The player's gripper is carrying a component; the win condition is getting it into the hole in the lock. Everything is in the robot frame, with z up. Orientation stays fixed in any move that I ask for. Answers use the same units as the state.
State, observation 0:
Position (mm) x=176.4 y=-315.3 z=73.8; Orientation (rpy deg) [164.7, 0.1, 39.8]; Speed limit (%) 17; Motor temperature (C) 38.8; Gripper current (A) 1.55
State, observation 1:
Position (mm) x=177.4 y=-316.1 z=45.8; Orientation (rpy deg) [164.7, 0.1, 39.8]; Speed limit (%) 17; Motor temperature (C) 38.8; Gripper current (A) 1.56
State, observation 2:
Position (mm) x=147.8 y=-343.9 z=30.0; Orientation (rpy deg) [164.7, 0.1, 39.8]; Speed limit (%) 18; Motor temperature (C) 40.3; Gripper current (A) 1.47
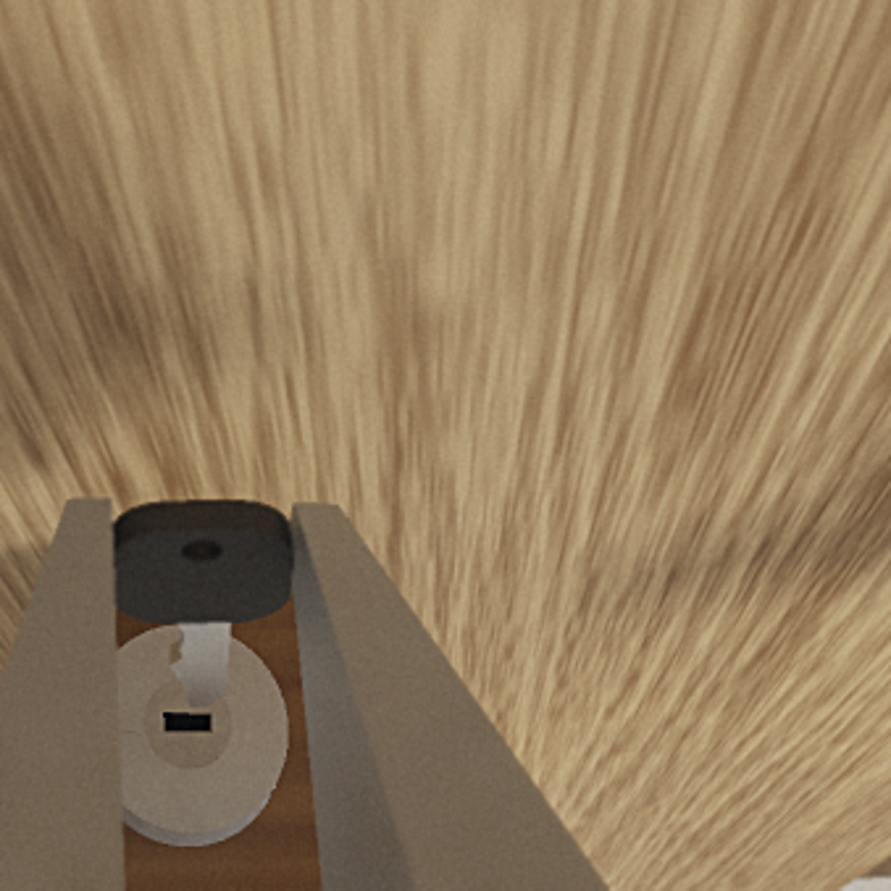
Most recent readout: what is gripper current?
1.47 A
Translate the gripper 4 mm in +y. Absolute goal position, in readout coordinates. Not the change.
x=147.8 y=-339.9 z=30.0
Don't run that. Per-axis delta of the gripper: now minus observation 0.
x=-28.6 y=-28.6 z=-43.8
